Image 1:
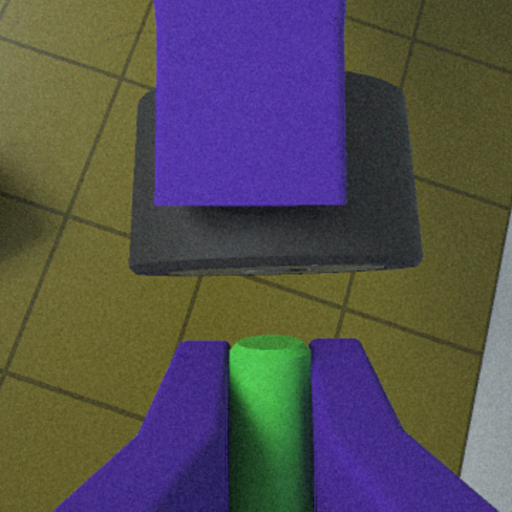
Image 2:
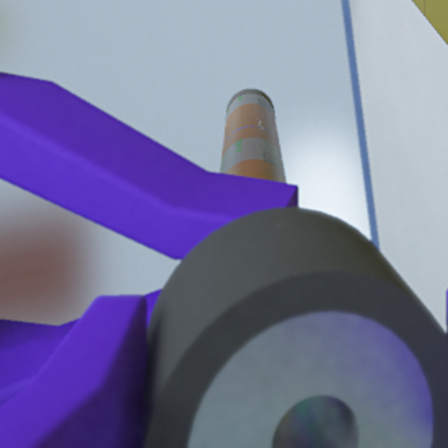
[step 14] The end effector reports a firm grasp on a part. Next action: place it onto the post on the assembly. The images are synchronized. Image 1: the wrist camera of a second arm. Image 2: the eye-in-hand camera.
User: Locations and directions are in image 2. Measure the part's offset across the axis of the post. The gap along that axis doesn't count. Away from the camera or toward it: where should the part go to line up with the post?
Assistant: Toward it
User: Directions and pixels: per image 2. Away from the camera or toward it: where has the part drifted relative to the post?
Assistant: Away from it
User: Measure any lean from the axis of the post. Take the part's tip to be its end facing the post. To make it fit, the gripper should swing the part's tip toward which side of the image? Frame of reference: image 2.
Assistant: Right
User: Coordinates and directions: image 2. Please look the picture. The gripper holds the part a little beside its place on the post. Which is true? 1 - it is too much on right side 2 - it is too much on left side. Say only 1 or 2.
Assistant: 1
